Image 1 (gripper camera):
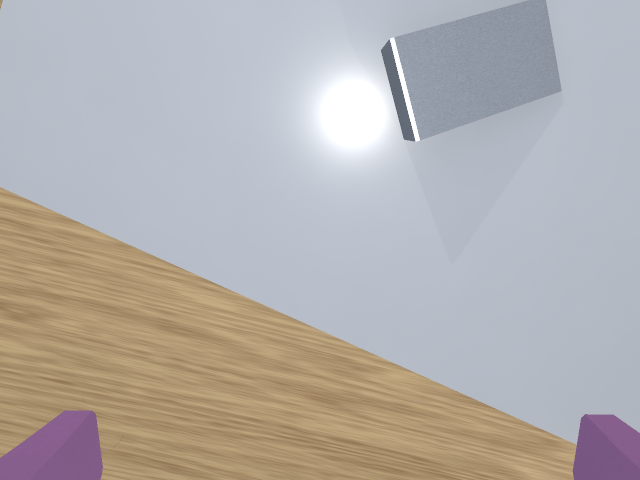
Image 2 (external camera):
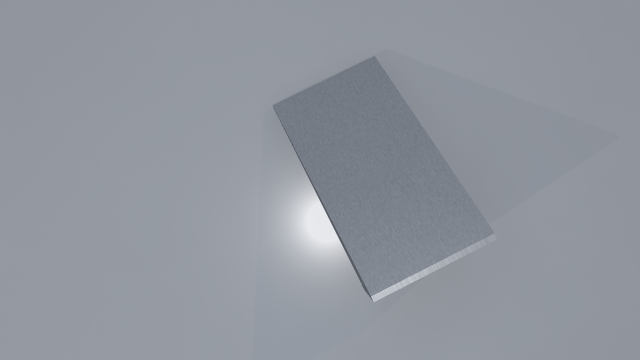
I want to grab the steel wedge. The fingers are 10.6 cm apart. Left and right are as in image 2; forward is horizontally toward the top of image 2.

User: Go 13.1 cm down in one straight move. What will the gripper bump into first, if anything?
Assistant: Nothing
